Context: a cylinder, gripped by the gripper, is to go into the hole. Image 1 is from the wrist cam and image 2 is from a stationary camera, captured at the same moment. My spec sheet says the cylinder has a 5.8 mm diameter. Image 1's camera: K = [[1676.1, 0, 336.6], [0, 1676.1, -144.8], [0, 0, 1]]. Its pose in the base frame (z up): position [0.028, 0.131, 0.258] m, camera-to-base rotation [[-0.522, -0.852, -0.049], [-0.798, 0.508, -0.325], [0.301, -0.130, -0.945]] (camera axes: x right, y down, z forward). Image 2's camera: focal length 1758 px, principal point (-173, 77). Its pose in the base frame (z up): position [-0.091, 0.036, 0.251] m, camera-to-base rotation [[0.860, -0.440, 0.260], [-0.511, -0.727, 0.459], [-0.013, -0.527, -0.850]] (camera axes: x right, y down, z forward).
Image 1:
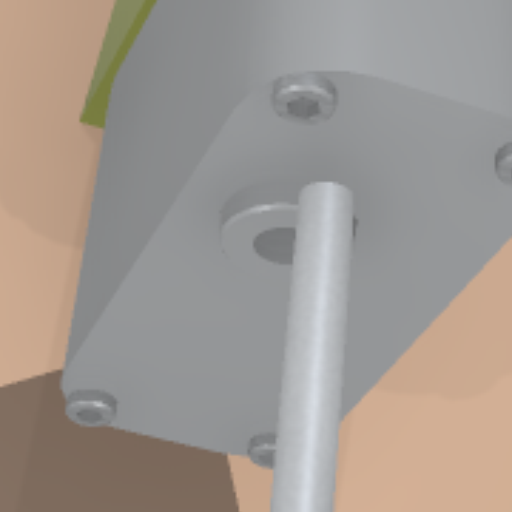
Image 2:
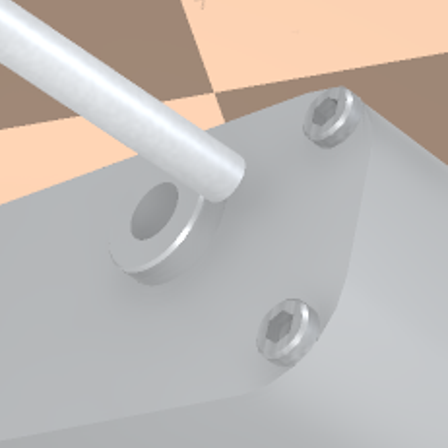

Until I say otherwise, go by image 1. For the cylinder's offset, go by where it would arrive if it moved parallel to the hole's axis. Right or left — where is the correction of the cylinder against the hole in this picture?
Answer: Left
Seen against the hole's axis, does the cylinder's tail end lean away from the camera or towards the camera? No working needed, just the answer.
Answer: Away
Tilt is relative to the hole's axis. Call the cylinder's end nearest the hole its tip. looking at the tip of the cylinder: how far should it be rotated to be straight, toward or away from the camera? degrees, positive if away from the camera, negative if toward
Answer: +2.3°
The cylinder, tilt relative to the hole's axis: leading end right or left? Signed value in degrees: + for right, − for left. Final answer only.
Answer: 1.4
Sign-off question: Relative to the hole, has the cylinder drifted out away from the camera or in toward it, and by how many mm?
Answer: In toward the camera, 11 mm
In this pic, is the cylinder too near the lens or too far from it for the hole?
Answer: Too near
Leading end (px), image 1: (326, 197)
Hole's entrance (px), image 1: (286, 246)
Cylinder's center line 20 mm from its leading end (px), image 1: (312, 375)
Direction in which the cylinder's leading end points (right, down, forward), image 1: [0.07, -0.72, 0.69]
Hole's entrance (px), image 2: (154, 210)
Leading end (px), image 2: (225, 178)
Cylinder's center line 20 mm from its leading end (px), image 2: (81, 82)
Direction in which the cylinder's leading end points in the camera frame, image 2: [0.80, 0.51, 0.30]
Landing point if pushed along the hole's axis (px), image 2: (232, 183)
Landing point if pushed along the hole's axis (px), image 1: (327, 188)
